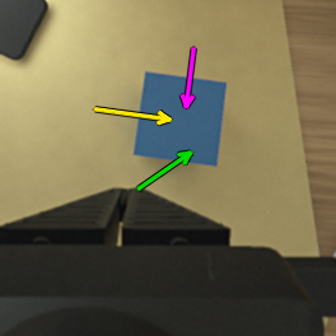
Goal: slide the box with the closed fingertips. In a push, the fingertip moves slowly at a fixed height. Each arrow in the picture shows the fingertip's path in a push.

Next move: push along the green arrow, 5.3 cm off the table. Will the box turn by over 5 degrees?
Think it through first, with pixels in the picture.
The push goes from (138, 188) to (190, 153).
In the picture, it goes mostly right.
The center of mass is at (176, 121).
The push's line passes below the center of mass.
Pushing right, below the center of mass, turns it counterclockwise.
Answer: Yes
